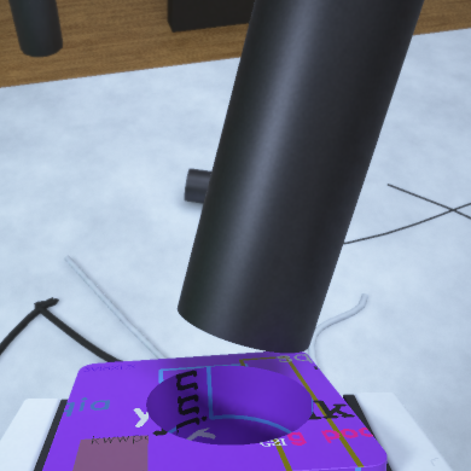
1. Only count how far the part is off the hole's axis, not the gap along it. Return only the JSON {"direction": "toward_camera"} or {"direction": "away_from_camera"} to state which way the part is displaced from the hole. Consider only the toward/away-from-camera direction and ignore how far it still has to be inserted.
{"direction": "away_from_camera"}
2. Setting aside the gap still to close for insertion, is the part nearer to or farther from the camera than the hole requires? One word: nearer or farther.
farther
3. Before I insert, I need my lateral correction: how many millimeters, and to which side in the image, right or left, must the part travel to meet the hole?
4 mm, left
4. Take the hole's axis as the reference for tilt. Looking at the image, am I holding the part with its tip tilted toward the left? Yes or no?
Yes
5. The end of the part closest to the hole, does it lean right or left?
It leans left.
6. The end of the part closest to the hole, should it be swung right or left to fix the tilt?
It should be swung right.
